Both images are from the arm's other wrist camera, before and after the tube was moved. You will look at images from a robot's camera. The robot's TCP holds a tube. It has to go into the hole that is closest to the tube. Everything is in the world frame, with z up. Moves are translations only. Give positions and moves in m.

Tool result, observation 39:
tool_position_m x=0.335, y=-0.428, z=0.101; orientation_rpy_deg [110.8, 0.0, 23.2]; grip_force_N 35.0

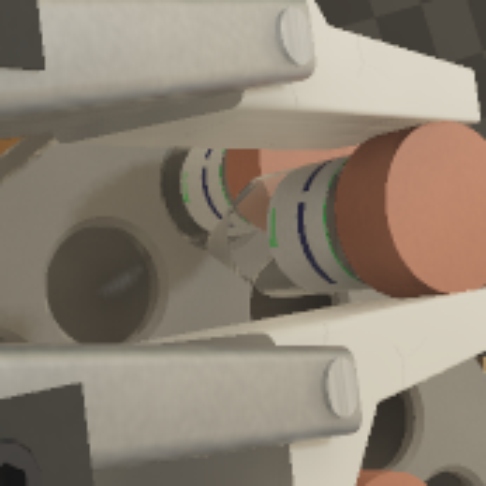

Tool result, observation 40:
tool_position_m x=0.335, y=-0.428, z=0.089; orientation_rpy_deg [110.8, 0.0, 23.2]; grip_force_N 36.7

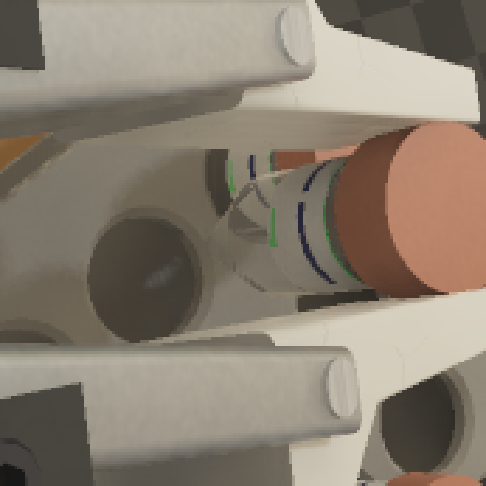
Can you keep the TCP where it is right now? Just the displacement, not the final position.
x=0.000, y=0.000, z=0.000
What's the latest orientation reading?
[110.8, 0.0, 23.2]
